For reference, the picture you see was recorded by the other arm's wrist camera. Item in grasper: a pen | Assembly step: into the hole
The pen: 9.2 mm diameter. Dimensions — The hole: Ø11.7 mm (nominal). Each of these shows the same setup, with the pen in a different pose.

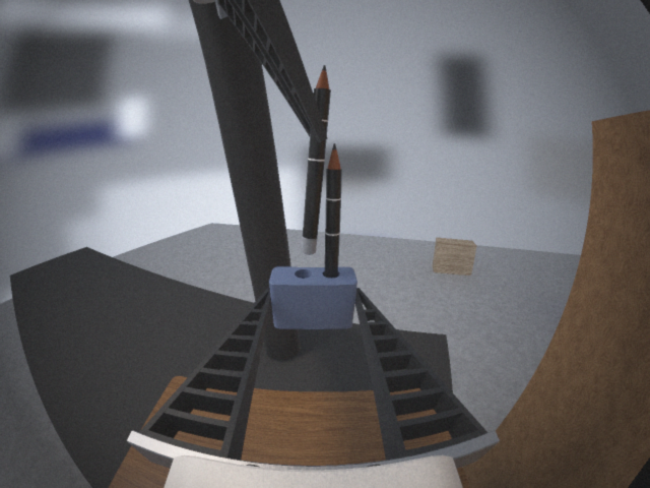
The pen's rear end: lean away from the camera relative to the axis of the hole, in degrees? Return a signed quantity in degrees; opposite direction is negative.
-1
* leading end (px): (308, 252)

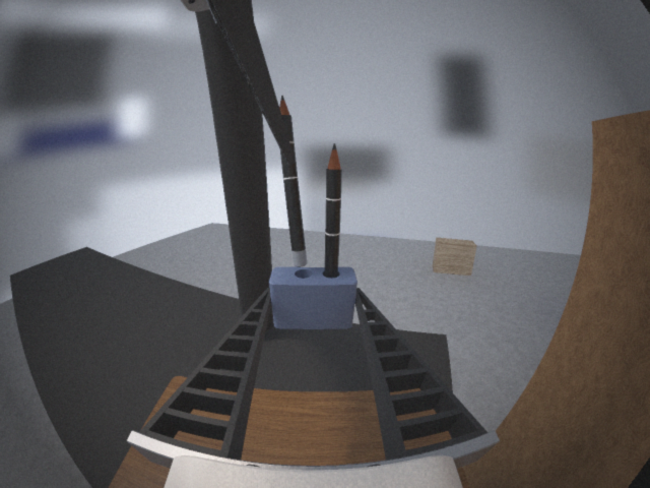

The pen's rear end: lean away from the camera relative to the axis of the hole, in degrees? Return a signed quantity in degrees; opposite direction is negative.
+9
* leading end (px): (300, 265)

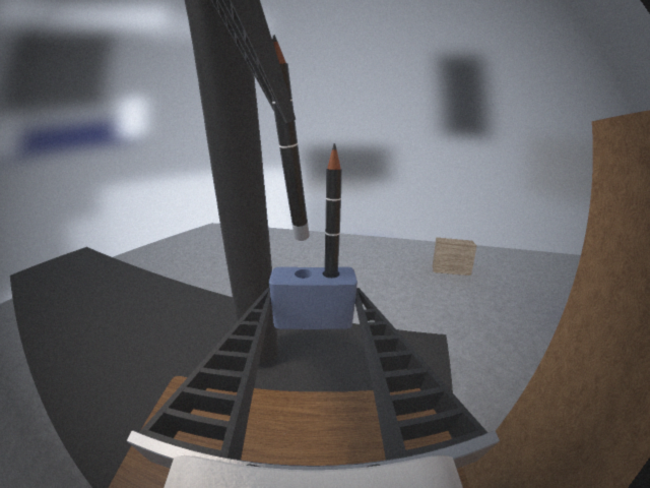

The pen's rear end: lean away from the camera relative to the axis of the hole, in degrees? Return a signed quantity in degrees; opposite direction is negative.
-14
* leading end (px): (302, 237)

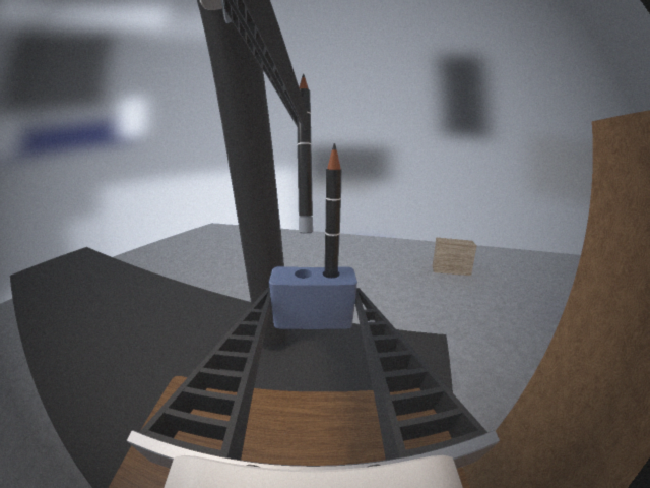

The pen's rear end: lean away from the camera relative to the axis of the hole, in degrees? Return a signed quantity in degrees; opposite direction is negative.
+17
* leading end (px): (306, 232)

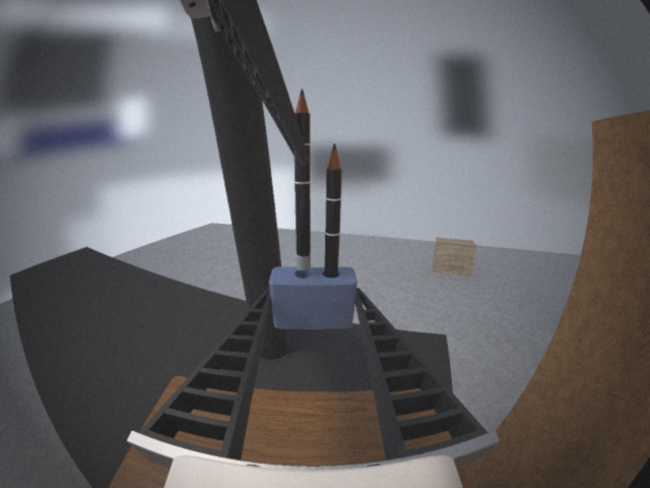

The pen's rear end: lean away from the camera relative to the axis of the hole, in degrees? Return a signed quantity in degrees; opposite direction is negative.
0
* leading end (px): (303, 268)

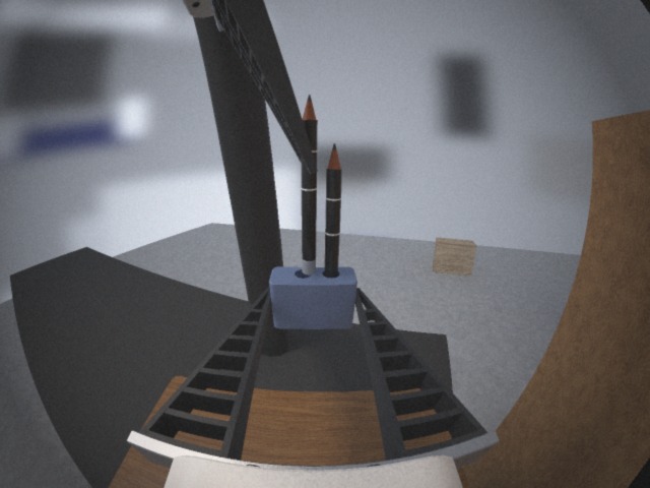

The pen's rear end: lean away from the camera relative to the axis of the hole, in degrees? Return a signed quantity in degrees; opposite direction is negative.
-2
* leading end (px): (309, 272)

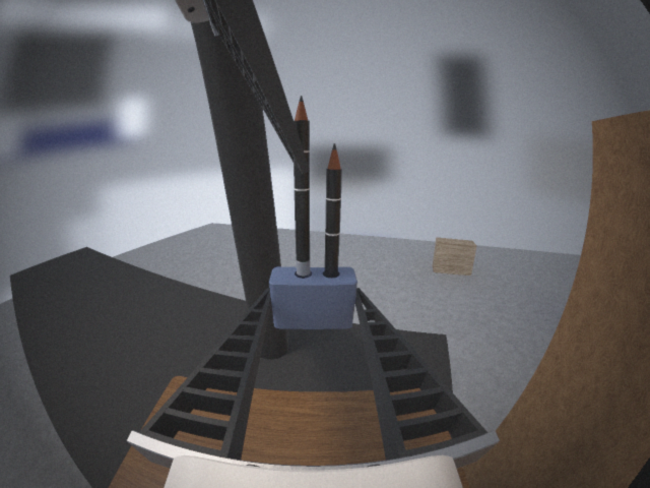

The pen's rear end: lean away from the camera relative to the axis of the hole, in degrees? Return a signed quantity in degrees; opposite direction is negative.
0
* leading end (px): (303, 273)

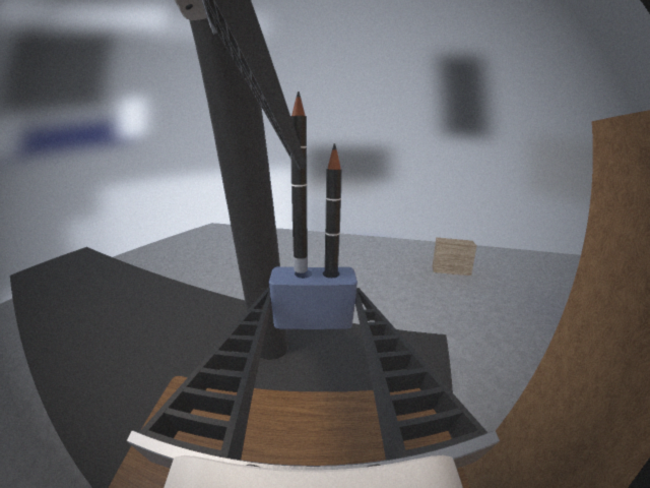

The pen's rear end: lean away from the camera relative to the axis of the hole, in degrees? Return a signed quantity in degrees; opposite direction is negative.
0
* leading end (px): (300, 270)
